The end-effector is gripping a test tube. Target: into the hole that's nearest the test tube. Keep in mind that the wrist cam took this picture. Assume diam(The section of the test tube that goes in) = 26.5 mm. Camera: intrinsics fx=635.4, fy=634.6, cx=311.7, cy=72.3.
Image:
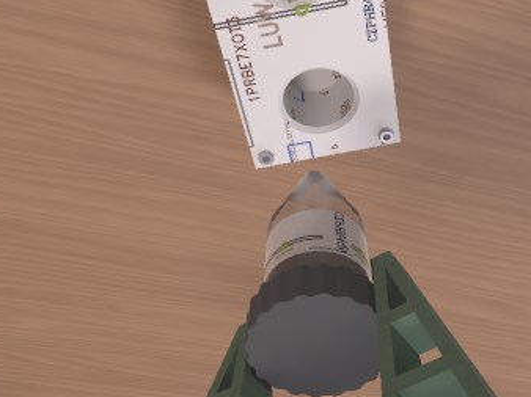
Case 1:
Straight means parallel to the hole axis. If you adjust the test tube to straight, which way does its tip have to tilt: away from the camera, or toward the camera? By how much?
Toward the camera, 6 degrees
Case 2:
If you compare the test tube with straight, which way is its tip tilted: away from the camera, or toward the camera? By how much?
Away from the camera, 6 degrees
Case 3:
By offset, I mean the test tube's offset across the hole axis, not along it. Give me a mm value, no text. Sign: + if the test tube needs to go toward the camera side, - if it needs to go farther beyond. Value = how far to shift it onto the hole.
-11
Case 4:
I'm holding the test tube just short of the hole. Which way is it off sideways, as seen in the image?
Left.
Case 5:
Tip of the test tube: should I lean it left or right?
Left.
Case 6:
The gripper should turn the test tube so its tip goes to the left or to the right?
So the tip goes to the left.
